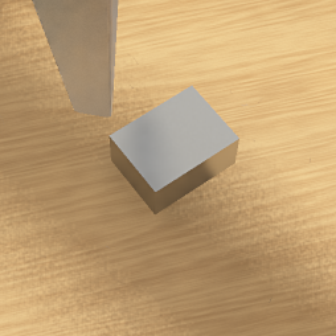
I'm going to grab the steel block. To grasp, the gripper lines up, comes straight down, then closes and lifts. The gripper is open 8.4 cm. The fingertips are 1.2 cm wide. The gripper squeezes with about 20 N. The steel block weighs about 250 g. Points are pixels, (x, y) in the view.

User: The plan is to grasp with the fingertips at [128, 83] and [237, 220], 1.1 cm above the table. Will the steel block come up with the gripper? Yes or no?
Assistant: Yes
